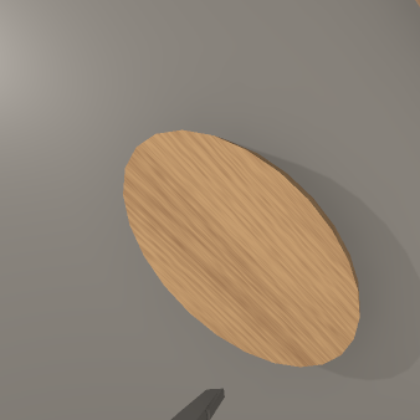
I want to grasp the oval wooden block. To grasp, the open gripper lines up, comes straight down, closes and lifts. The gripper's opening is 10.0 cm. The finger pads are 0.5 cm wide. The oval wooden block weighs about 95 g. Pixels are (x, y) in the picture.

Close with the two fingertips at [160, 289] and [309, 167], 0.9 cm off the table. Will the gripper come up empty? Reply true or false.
false
